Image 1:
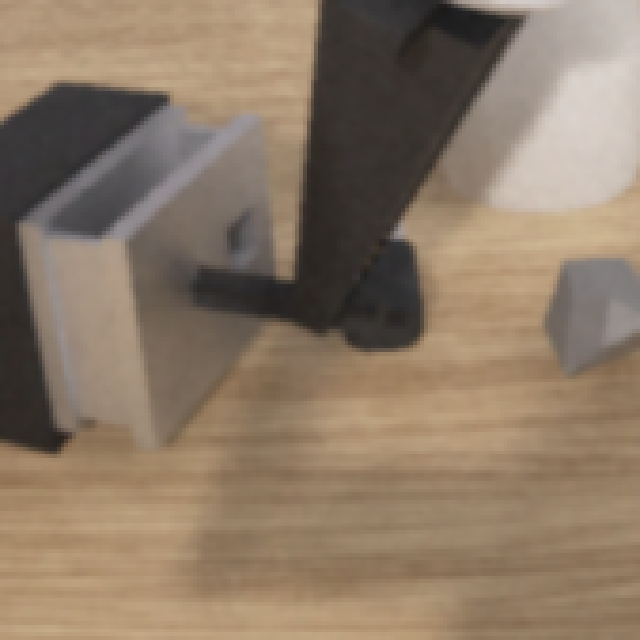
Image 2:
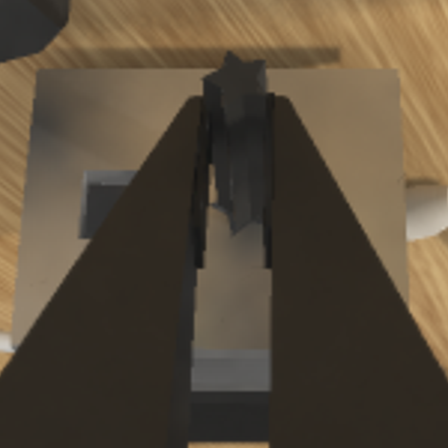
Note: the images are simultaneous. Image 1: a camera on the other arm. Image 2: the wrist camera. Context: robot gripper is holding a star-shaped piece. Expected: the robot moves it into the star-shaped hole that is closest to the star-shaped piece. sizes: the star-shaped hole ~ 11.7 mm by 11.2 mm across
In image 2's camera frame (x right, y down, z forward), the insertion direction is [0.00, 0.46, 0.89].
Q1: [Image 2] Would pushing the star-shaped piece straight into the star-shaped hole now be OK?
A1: Yes. It's lined up and straight, so push it straight in.
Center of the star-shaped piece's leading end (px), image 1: (199,286)
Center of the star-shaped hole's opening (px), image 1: (200,285)
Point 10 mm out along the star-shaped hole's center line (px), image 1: (240,292)
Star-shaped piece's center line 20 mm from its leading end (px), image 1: (280,300)
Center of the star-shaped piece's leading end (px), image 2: (246,204)
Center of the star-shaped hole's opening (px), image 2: (243,205)
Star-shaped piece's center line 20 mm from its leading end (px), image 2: (242,152)
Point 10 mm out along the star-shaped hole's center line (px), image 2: (242,180)
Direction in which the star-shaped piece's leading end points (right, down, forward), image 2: [0.00, 0.46, 0.89]
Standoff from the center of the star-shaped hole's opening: 0.2 mm
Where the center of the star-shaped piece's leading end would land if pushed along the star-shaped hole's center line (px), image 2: (246,205)
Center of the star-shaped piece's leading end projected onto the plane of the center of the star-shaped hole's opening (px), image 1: (199,286)
